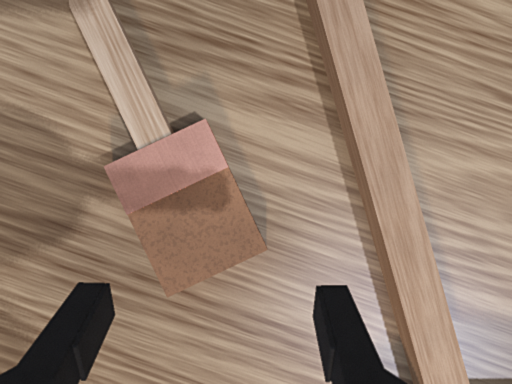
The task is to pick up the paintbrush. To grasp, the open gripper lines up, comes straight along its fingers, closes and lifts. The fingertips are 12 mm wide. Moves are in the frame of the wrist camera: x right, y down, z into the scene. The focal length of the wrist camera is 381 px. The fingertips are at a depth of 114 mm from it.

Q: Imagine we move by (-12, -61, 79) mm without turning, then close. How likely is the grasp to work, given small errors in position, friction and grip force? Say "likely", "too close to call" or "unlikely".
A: unlikely

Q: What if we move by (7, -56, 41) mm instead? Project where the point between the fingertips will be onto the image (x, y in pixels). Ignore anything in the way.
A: (241, 133)

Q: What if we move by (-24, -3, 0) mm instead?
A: (134, 288)

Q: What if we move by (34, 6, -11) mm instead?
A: (336, 334)
